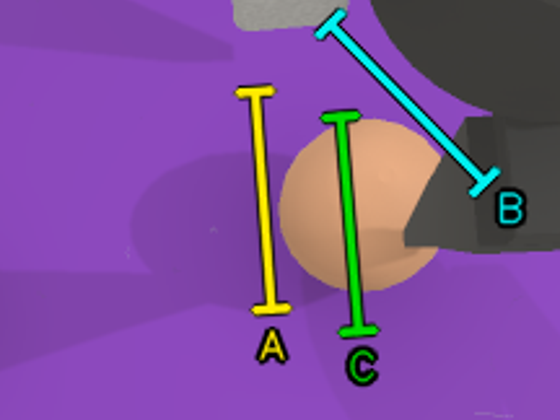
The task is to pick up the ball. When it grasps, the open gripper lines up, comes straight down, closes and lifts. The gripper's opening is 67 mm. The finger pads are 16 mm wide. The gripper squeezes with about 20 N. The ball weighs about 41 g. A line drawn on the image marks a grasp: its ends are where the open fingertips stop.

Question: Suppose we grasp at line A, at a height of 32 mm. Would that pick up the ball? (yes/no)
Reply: no
